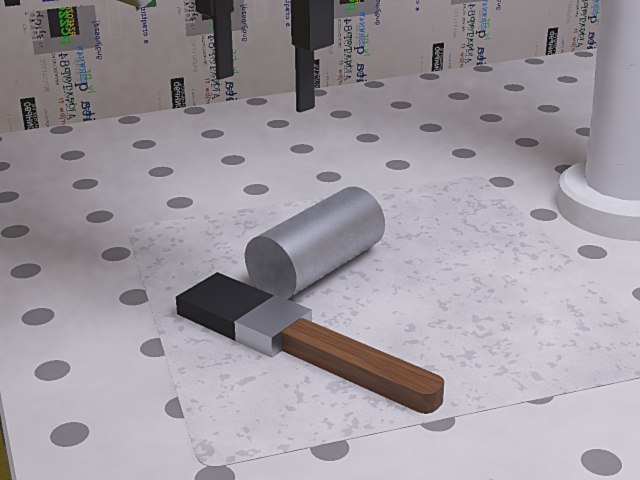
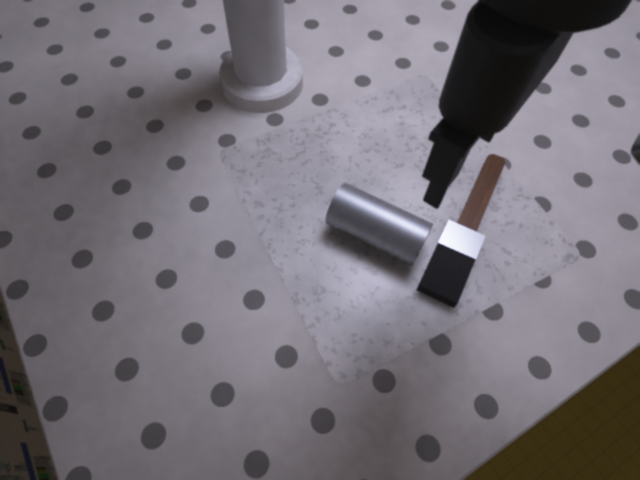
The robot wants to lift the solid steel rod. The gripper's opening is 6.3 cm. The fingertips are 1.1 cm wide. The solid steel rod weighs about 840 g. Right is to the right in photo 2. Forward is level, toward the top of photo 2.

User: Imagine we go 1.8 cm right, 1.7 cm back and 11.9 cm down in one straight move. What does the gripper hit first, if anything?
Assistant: The paintbrush
